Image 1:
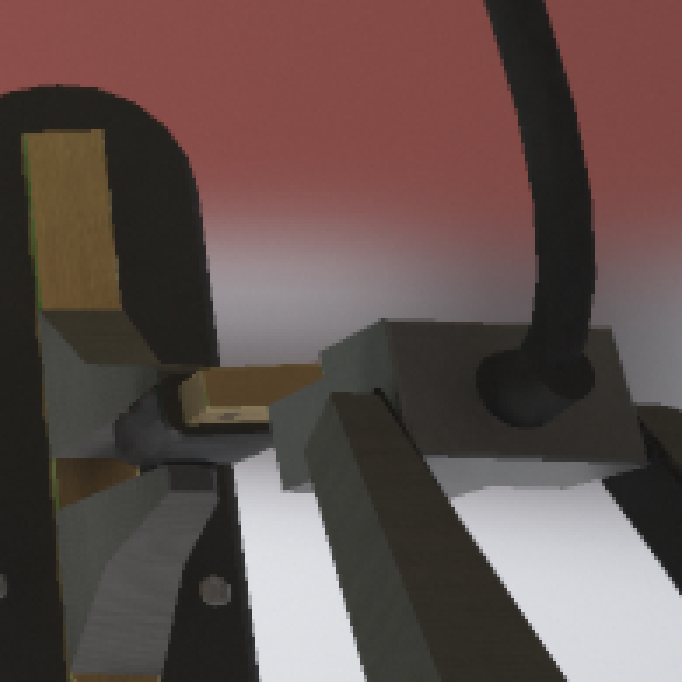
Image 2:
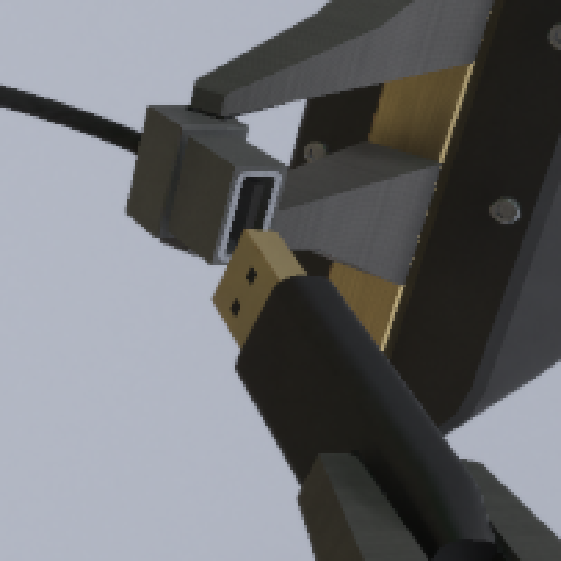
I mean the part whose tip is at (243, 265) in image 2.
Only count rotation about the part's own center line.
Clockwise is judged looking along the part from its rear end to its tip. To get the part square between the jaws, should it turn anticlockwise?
Yes
